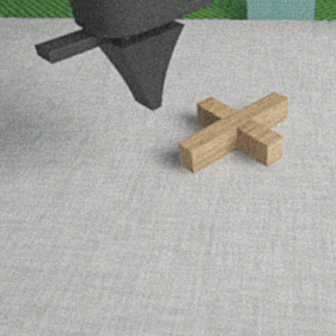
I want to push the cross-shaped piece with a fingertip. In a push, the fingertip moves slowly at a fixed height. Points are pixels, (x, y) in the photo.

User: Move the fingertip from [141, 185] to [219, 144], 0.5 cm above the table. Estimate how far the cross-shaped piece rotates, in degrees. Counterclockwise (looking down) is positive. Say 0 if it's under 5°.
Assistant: 0

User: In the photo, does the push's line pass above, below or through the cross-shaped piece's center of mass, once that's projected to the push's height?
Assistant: Through it

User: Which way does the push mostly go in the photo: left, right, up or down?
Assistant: right
